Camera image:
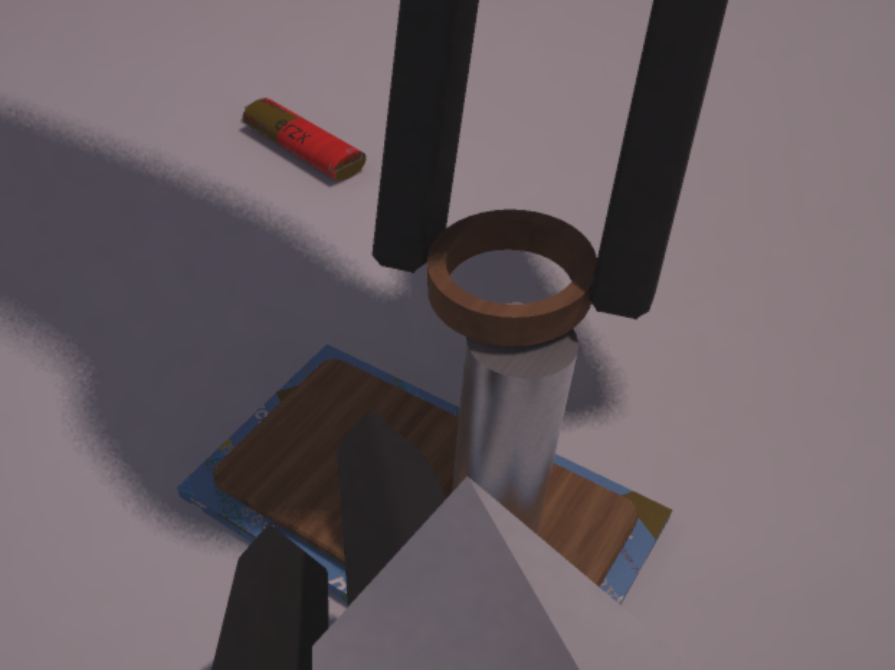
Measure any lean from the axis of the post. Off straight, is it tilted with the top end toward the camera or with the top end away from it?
Top toward

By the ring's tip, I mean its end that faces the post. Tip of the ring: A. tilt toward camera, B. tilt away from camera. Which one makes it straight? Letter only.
A

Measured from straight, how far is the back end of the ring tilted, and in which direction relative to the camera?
2.0°, toward the camera

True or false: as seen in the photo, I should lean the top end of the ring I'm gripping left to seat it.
False

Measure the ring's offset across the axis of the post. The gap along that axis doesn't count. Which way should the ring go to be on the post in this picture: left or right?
right

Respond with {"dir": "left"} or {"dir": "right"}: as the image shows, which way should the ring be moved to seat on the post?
{"dir": "right"}

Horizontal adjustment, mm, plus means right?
3 mm

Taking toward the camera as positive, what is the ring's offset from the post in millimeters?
-12 mm
